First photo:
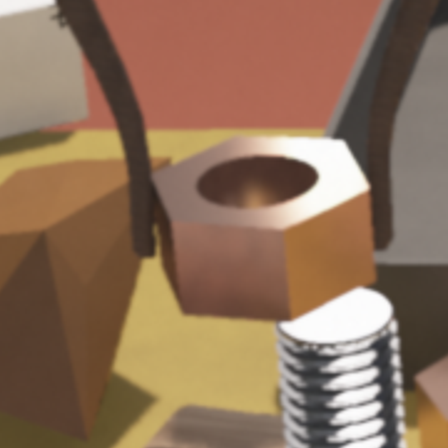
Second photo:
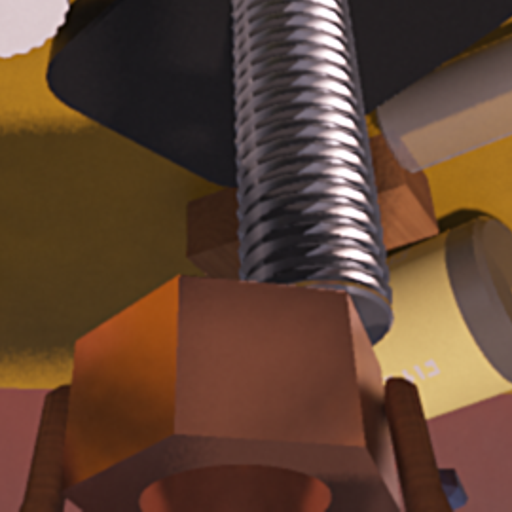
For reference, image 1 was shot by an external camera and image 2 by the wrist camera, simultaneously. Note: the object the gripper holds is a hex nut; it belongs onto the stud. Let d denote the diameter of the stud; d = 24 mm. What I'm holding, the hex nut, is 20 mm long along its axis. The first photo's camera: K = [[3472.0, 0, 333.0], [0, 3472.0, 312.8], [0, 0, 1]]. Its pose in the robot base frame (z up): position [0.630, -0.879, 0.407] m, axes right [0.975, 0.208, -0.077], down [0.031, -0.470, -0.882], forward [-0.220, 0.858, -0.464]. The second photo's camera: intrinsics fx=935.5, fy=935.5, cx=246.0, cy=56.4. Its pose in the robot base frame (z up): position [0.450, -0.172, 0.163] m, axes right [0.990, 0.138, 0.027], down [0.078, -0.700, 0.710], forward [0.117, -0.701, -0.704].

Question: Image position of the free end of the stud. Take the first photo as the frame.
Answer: (334, 314)
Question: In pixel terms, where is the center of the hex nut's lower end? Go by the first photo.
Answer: (267, 274)
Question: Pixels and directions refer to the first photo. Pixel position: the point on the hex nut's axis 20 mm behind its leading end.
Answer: (258, 182)
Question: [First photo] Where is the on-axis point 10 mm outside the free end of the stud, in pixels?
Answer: (330, 268)
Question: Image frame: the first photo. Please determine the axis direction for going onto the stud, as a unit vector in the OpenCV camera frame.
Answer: [0.08, 0.88, 0.46]
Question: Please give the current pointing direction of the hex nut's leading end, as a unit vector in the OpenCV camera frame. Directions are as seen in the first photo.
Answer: [0.08, 0.88, 0.46]
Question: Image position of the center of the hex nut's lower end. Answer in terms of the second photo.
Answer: (232, 352)
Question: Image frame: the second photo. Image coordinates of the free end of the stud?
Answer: (318, 328)
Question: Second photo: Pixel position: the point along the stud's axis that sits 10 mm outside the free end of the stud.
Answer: (324, 391)
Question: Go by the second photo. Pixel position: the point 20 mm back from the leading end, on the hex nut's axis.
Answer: (235, 498)
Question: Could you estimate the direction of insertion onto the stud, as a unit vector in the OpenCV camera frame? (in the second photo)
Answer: [-0.03, -0.71, 0.70]
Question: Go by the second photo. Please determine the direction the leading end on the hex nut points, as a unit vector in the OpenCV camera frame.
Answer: [-0.03, -0.71, 0.70]
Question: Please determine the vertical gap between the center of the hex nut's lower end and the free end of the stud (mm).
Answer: 6.4 mm
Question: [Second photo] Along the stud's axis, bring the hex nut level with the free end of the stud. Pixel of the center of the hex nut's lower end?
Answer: (232, 312)
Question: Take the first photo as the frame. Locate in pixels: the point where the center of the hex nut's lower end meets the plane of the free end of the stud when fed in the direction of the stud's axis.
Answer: (270, 303)
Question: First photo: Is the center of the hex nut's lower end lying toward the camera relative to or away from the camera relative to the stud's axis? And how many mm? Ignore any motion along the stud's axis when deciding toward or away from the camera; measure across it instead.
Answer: Away, 7.0 mm
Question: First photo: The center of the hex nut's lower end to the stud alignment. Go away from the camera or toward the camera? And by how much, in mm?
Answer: Toward, 7.0 mm
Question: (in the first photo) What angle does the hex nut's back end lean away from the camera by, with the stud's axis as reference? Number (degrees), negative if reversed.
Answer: 0
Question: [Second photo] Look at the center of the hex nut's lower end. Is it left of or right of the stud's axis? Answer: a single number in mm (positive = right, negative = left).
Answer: -12.8
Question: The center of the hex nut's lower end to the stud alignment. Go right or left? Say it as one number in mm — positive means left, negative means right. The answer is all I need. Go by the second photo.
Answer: -12.8
